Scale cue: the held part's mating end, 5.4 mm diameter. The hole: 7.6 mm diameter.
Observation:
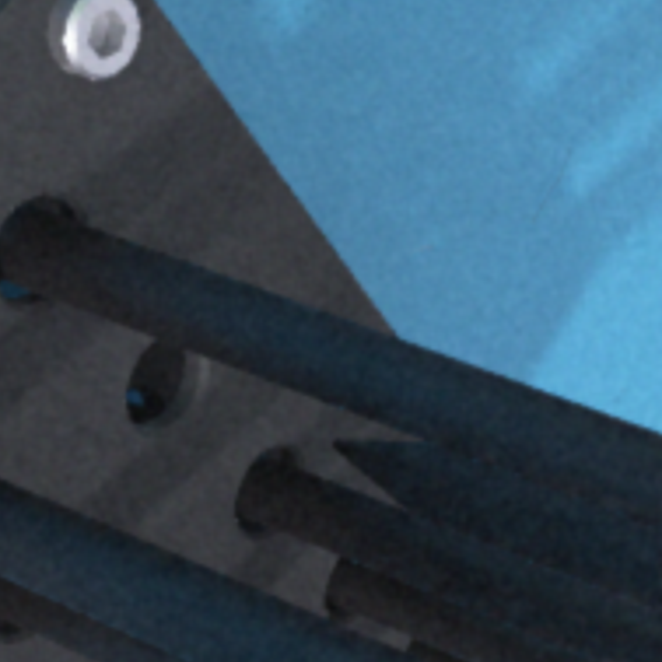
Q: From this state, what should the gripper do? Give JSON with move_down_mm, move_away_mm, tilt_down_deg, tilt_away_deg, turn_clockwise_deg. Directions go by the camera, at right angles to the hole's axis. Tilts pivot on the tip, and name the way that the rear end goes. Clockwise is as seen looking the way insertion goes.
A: {"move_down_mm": 0.4, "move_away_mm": -0.2, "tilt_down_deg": 0, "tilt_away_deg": 0, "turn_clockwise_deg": 0}

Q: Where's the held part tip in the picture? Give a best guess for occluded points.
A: (336, 443)

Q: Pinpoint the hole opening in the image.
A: (168, 384)

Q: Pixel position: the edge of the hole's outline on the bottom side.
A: (148, 431)

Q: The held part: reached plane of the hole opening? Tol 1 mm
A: No

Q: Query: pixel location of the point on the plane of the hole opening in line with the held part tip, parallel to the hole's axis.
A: (172, 380)

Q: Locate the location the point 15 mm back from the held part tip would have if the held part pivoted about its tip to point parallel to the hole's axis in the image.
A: (508, 510)

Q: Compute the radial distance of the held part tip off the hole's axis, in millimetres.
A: 0
